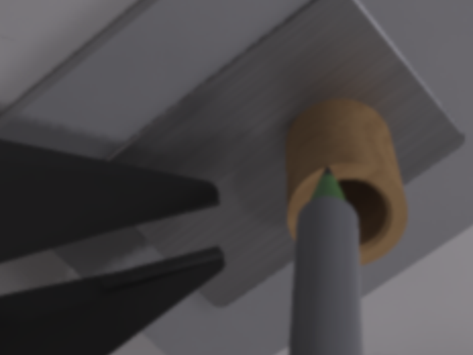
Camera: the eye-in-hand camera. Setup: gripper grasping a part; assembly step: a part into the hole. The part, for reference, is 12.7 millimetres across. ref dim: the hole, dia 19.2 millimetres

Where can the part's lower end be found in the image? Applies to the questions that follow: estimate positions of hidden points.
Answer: (327, 169)
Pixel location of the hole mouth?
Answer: (347, 216)
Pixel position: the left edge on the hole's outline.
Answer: (308, 221)
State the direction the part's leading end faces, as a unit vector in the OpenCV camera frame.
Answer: [0.03, -0.46, 0.89]
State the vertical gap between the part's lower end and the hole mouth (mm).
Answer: 8
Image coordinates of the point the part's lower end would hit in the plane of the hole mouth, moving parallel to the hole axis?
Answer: (325, 152)
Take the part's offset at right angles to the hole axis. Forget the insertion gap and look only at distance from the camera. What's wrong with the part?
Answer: Too close to the camera.
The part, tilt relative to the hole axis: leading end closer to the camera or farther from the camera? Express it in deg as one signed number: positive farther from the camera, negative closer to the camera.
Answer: 1
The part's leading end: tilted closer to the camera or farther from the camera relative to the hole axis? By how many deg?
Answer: 1° farther
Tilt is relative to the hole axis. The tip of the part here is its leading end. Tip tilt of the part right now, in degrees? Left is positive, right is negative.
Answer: -3°
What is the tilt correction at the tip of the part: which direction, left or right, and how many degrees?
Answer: Left, 3°
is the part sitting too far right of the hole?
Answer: no
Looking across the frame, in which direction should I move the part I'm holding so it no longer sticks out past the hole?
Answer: To the right.
